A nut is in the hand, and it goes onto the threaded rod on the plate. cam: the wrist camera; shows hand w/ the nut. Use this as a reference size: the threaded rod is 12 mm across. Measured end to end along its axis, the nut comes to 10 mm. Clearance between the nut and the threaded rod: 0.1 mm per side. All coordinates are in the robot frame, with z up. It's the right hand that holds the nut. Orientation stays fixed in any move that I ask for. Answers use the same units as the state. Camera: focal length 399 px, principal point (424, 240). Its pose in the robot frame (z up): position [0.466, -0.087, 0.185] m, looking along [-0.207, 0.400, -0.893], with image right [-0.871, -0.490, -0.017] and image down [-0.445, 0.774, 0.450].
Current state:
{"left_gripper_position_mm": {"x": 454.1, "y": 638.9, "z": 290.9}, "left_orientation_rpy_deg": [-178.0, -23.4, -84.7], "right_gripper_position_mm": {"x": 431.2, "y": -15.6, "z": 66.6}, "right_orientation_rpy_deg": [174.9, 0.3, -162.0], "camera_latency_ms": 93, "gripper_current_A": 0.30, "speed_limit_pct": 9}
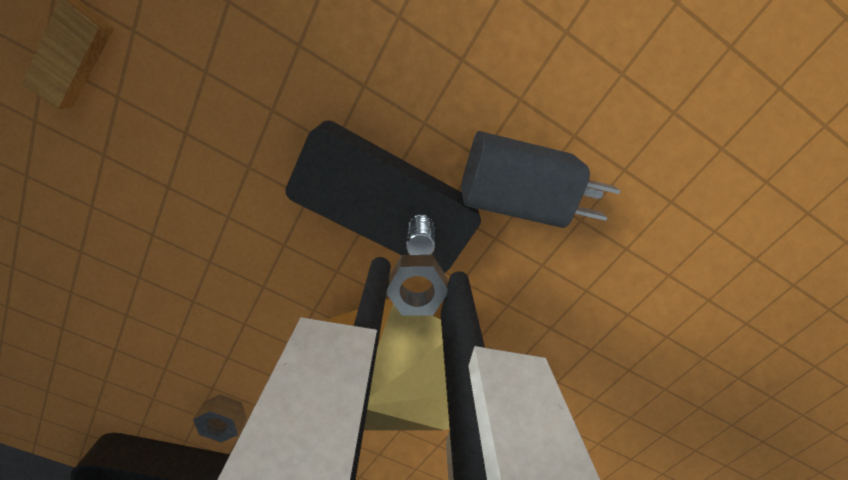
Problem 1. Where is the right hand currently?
{"x": 431.2, "y": -15.6, "z": 66.6}

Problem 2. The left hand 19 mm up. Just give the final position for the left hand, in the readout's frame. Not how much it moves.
{"x": 454.1, "y": 638.9, "z": 309.9}
